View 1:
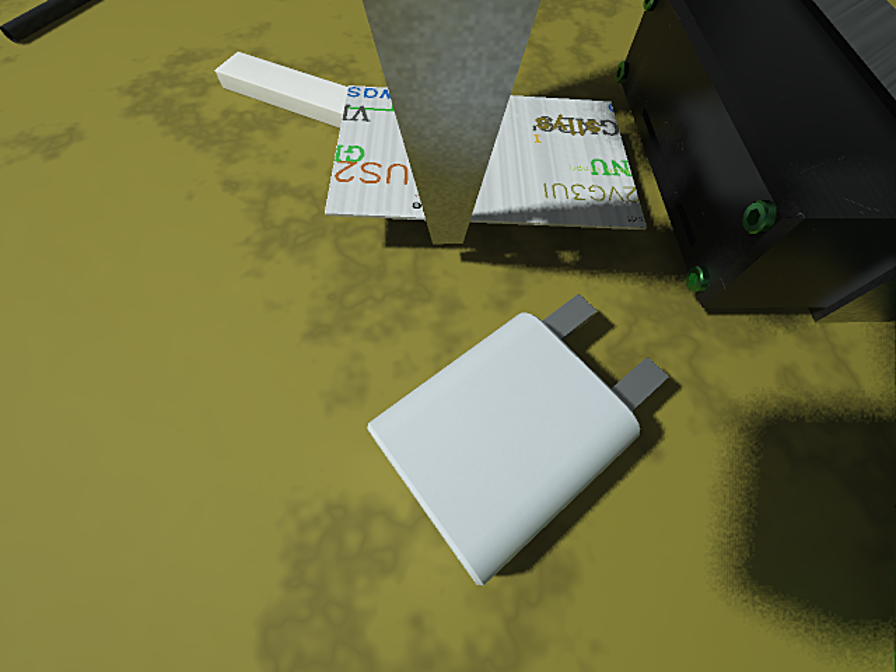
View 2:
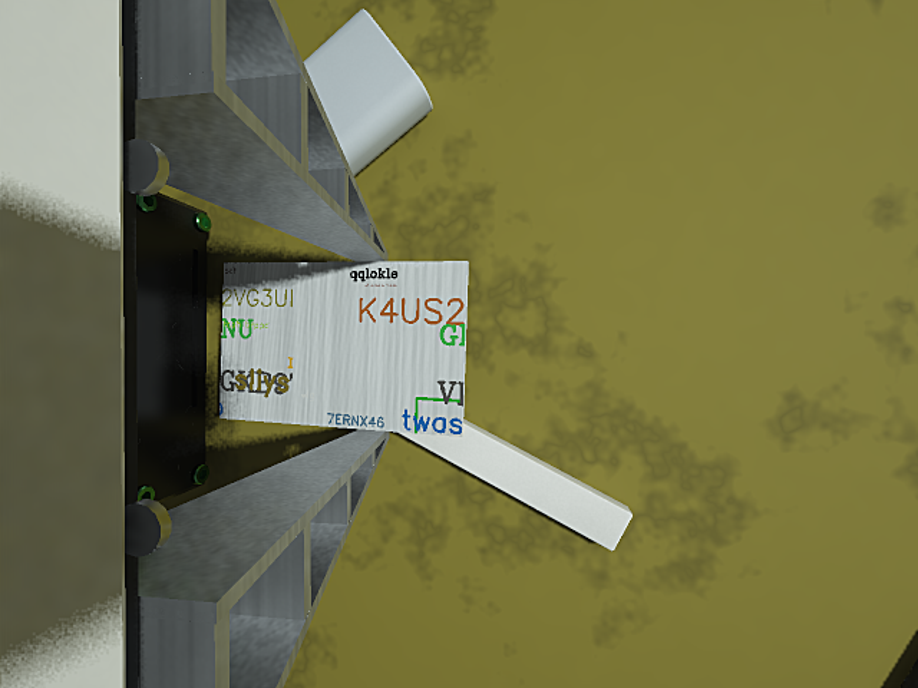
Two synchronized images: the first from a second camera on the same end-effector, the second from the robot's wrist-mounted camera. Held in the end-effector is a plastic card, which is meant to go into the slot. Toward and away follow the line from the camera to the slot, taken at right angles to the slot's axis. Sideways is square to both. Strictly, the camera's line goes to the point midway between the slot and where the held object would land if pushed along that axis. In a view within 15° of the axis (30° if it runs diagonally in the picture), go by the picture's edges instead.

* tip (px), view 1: [626, 159]
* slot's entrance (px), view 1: [665, 170]
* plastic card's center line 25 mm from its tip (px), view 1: [545, 155]
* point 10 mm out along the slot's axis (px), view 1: [632, 170]
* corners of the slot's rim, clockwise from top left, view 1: [645, 106], [696, 240], [691, 246], [641, 113]
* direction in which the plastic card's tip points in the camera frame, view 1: [1.00, 0.03, 0.05]
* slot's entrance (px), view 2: [194, 328]
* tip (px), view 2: [222, 340]
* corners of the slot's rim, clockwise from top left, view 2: [192, 248], [198, 250], [196, 406], [191, 407]
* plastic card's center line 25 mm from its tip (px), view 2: [287, 342]
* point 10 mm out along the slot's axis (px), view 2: [220, 328]
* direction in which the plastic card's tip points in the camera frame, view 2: [-0.98, -0.03, 0.19]
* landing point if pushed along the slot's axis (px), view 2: [194, 340]
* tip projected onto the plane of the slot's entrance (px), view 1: [662, 159]
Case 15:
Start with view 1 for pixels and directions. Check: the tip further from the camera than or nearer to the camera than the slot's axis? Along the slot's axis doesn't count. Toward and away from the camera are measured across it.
further
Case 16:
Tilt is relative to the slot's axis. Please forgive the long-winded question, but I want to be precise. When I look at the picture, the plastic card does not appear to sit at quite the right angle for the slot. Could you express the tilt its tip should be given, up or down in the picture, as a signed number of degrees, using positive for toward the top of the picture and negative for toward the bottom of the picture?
+2.6°
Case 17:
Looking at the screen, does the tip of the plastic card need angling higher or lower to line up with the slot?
Higher
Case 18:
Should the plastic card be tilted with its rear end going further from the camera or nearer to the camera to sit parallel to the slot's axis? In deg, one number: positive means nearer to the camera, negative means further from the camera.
-0.3
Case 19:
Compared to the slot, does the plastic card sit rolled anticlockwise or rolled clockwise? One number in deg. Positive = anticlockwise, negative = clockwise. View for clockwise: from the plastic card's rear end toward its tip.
0.0
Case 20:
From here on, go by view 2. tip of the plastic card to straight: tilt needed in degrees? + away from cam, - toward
-2.2°
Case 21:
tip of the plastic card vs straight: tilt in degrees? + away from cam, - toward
+2.2°
